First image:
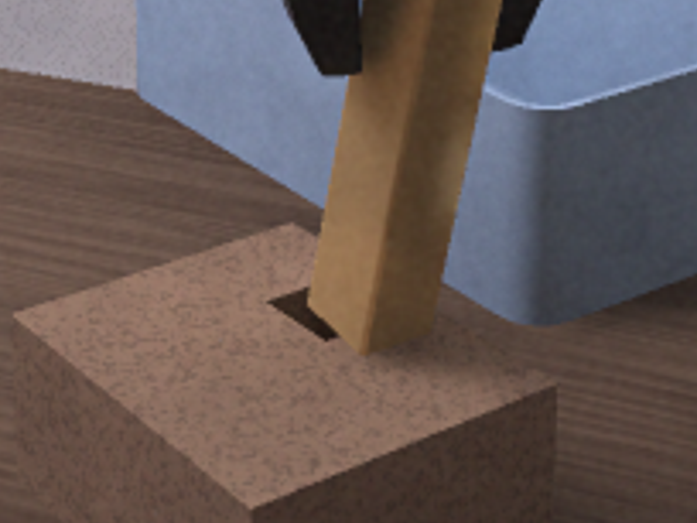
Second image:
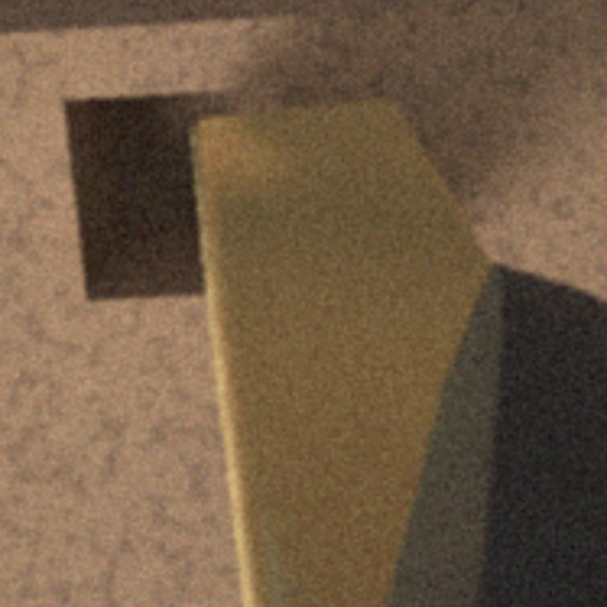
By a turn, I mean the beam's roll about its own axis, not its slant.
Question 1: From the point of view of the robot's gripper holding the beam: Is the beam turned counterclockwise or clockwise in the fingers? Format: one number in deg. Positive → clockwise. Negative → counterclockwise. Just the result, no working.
-22
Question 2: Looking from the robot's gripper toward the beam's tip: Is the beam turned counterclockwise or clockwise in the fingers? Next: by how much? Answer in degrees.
22° counterclockwise
